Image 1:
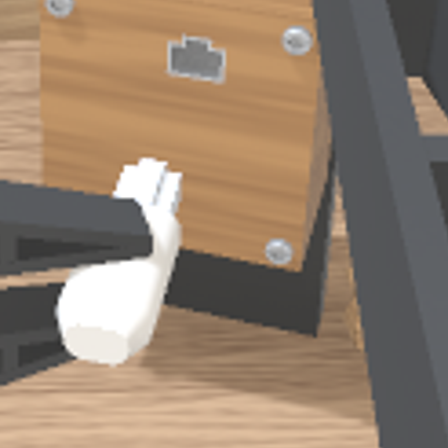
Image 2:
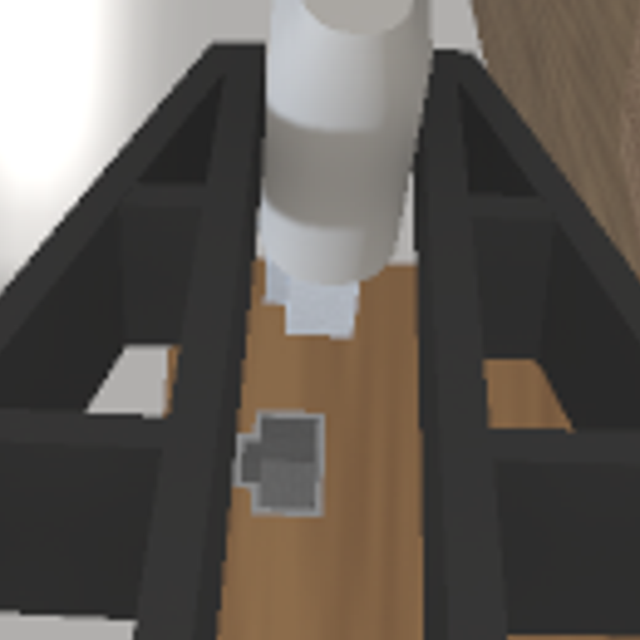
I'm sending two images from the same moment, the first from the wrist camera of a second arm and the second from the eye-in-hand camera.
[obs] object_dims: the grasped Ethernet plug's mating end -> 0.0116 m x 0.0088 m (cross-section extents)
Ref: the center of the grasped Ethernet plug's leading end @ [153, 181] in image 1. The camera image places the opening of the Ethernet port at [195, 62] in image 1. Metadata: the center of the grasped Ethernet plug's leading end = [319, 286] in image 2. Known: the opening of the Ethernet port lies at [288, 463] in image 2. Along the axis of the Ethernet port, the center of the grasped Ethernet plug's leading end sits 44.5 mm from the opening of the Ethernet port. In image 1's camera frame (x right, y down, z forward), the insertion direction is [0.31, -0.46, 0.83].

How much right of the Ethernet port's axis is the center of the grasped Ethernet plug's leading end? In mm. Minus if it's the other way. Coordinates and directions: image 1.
2.7
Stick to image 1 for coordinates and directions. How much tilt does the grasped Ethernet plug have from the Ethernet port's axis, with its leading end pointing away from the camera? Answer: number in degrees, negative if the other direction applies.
-0.6
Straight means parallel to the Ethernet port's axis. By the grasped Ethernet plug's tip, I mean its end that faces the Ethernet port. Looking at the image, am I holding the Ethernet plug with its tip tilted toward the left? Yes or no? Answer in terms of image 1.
Yes
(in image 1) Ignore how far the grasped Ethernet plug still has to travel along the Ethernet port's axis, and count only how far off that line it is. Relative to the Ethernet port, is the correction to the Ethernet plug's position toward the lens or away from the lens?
Toward the lens
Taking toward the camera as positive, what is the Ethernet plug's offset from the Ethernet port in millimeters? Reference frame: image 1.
-1.7 mm
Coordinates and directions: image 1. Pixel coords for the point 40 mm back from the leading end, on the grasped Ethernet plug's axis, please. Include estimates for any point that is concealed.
[107, 313]
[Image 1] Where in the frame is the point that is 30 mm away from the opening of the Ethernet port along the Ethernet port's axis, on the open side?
[162, 131]
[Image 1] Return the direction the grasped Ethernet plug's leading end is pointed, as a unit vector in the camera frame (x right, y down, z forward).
[0.26, -0.49, 0.83]
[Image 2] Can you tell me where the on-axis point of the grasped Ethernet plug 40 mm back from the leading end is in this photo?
[349, 39]
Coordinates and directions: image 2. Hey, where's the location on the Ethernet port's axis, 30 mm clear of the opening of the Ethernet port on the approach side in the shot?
[292, 362]
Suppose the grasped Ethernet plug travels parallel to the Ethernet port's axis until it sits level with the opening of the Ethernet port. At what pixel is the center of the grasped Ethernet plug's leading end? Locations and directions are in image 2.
[309, 449]
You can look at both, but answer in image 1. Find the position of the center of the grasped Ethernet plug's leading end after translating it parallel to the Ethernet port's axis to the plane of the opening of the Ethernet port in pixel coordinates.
[203, 72]
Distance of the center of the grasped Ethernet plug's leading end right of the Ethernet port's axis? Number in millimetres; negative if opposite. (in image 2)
2.5
